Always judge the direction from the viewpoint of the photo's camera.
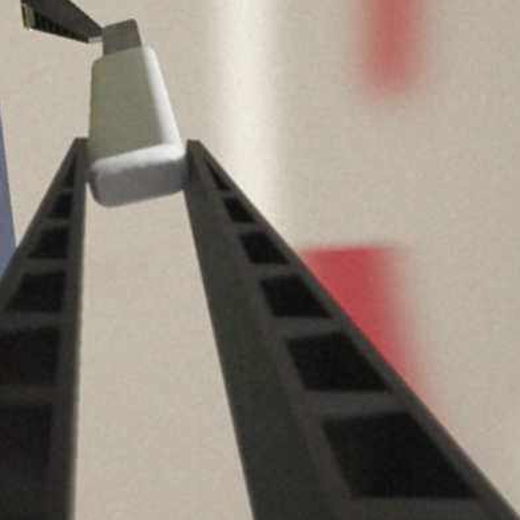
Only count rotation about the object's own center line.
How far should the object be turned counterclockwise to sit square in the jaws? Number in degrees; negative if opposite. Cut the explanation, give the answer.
-16
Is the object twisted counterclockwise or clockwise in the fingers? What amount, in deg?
counterclockwise, 16°
